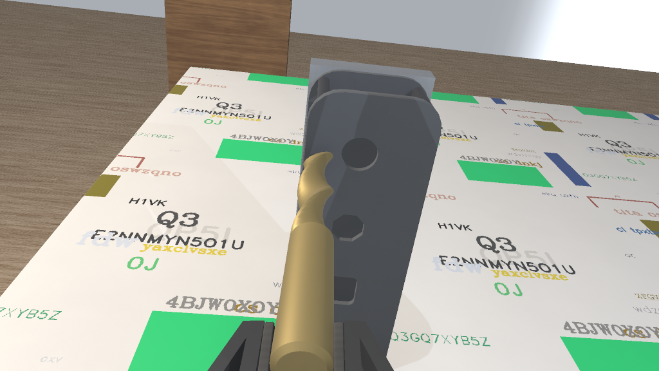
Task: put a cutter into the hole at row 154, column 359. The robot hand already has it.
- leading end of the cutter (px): (318, 160)
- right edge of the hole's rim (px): (378, 153)
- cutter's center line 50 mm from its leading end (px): (312, 230)
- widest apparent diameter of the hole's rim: 37 px
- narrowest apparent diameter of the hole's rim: 33 px
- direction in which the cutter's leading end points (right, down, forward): [0.01, -0.43, 0.90]
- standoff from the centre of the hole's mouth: 1 mm
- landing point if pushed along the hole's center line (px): (318, 158)
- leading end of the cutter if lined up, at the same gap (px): (359, 156)
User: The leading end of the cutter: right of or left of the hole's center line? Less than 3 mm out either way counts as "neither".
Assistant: left
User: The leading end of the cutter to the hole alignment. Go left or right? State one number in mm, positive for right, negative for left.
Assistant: 15
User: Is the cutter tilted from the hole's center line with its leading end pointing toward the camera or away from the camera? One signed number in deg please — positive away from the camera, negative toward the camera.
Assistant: 4
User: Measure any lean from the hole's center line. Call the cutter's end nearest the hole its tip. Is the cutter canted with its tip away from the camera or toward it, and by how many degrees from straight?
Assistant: Tip away from the camera, 4°
